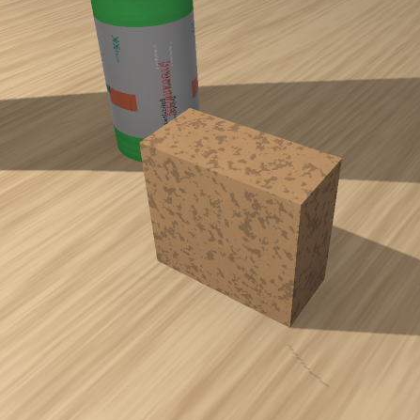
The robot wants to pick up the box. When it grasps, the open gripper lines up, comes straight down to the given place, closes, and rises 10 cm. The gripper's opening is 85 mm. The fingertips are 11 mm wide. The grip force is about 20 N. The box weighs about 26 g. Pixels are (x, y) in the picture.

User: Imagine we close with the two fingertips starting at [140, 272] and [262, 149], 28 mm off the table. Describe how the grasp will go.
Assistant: It's held firmly, and lifts cleanly.
